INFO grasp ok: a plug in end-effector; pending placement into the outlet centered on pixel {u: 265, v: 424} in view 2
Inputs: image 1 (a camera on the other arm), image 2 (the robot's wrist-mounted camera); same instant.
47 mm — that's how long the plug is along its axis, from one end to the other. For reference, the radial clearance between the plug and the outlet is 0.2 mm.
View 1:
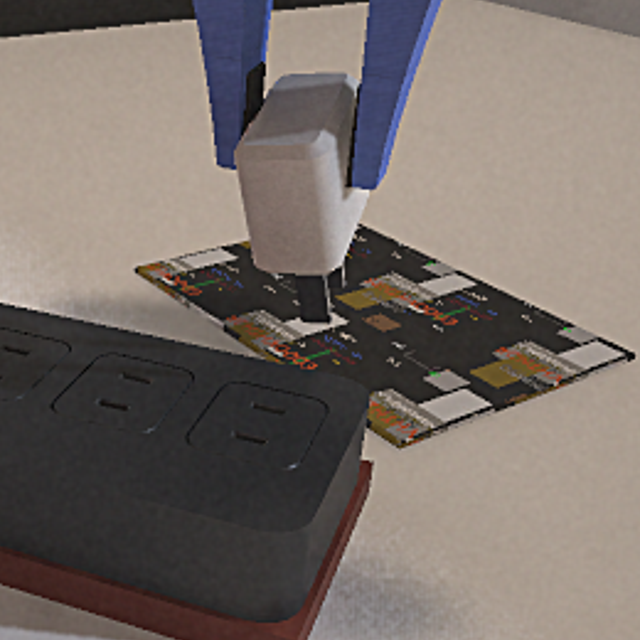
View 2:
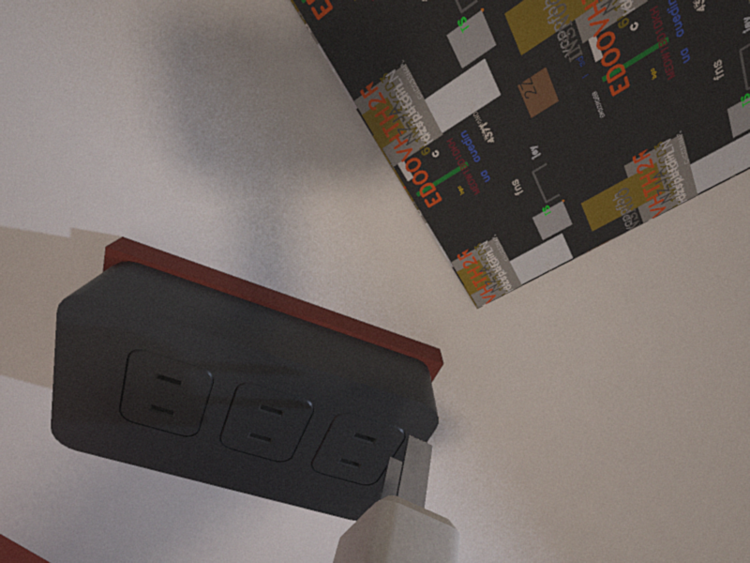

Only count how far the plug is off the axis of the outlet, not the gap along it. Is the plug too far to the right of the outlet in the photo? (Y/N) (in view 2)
Y
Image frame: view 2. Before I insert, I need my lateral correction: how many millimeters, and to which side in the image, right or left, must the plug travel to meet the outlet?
41 mm, left
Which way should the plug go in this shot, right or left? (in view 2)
It should go left.
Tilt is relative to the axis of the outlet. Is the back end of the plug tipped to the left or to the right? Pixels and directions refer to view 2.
left
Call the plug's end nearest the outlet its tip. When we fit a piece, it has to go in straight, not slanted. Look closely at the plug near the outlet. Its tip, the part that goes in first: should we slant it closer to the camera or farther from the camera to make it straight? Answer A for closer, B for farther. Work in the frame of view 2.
B
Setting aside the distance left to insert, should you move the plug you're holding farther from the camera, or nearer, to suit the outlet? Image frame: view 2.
Farther
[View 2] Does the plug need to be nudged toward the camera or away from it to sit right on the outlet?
Away from it
